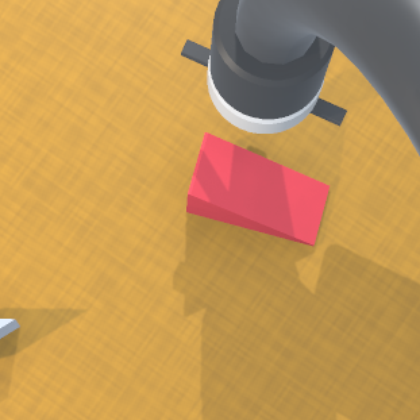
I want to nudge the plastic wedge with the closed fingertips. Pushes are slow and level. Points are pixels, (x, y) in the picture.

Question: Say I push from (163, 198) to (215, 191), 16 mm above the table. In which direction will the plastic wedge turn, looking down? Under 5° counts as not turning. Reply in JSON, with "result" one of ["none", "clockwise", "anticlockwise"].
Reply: {"result": "none"}
